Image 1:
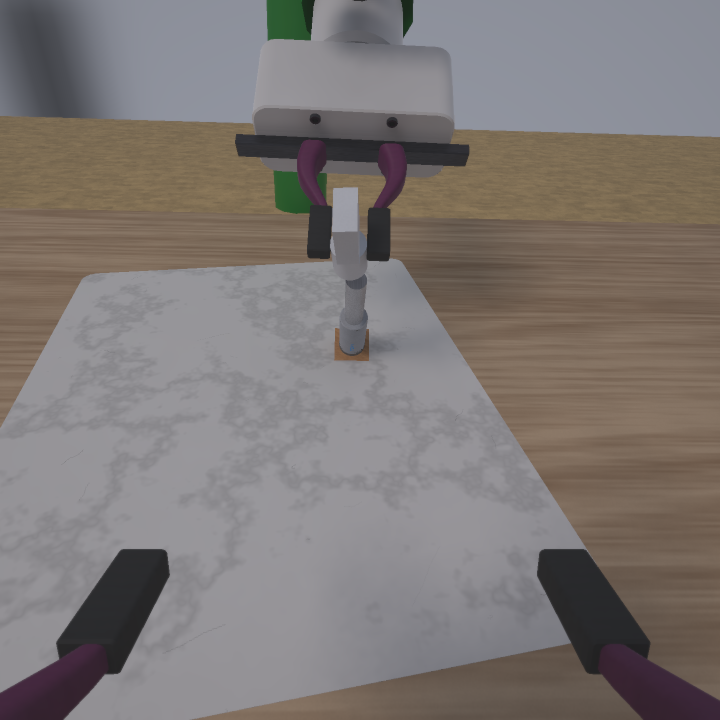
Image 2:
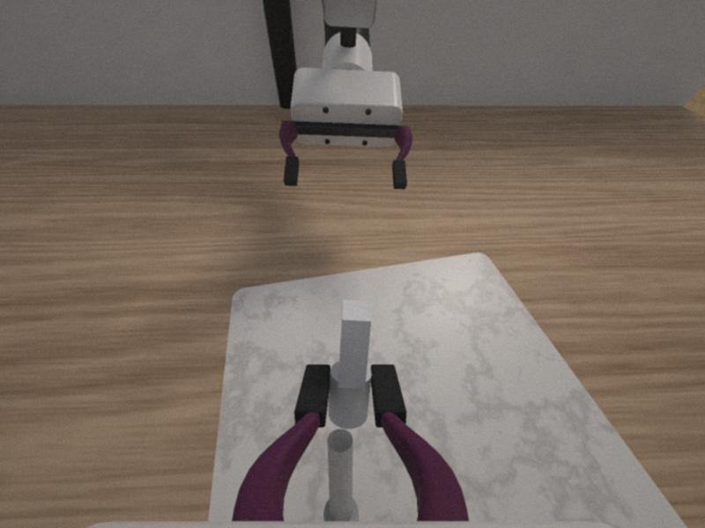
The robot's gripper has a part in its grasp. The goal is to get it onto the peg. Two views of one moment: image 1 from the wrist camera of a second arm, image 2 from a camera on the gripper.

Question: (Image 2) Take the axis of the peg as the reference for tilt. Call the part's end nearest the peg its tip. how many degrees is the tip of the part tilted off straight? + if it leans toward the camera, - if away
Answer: +3°
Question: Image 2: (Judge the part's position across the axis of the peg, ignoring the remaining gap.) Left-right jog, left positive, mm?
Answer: 3 mm
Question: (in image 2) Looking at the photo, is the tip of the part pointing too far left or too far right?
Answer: It's pointing too far left.
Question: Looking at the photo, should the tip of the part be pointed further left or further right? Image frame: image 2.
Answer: It should be pointed further right.
